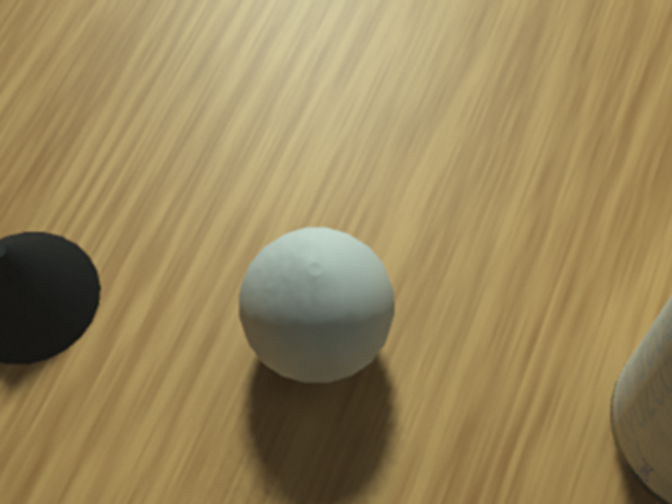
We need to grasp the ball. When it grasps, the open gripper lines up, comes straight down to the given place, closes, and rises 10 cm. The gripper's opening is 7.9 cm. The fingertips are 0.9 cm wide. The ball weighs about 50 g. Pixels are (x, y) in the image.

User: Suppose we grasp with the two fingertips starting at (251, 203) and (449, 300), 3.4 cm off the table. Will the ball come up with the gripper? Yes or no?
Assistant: No
